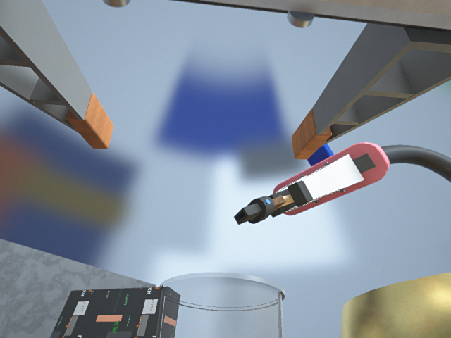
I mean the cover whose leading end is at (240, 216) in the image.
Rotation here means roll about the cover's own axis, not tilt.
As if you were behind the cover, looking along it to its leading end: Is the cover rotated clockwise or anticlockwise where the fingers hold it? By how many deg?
12° clockwise
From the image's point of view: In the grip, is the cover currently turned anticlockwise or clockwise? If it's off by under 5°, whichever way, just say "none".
Anticlockwise
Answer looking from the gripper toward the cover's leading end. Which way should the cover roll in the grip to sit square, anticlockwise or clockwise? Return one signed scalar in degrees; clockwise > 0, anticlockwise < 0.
-12
